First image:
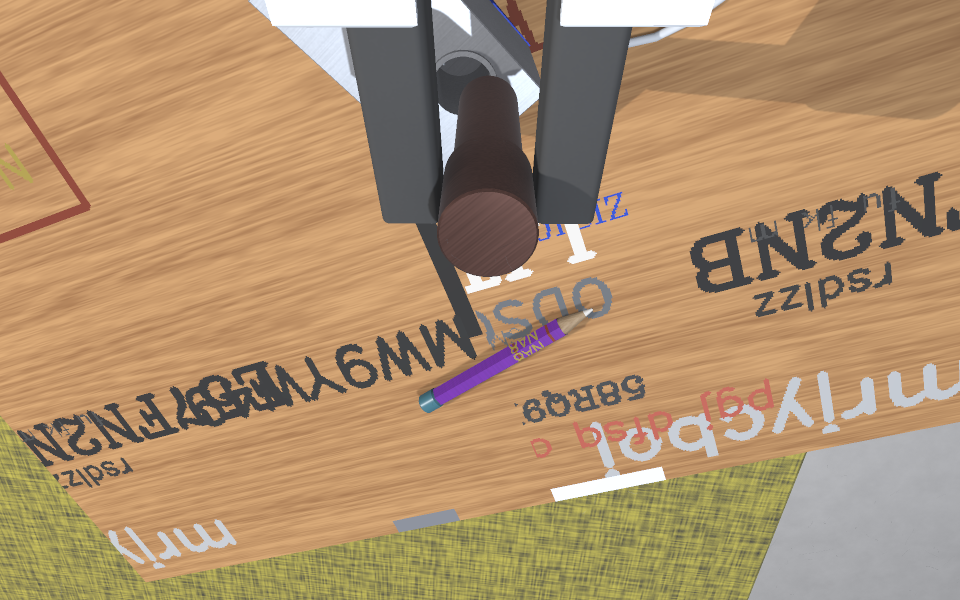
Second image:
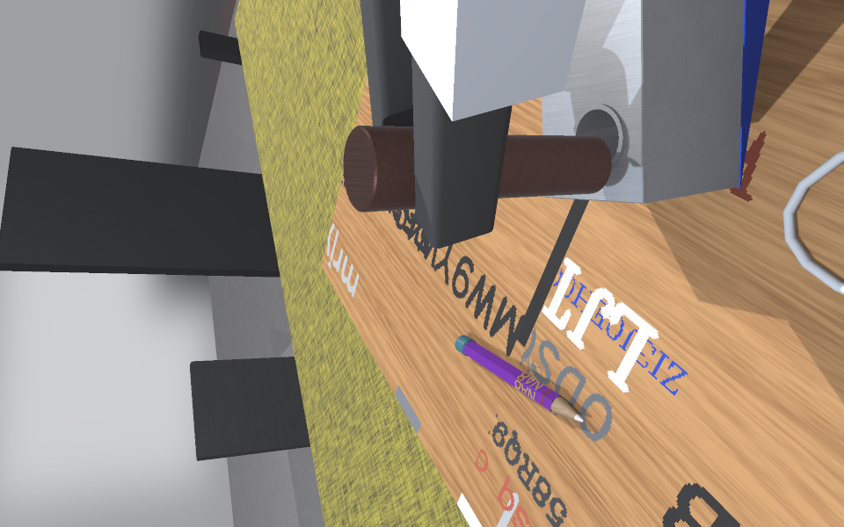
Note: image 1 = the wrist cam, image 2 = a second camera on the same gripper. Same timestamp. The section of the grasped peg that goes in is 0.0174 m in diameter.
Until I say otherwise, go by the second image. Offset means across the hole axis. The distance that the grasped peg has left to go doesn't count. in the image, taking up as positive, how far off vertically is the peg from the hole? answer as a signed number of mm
-7.8 mm
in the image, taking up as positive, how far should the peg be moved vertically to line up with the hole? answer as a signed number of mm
+7.8 mm
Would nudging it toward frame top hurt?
No
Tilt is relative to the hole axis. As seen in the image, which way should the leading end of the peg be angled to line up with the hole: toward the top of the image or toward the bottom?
top
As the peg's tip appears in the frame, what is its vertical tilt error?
Tip tilted down
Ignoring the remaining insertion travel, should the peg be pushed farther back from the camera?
Yes.
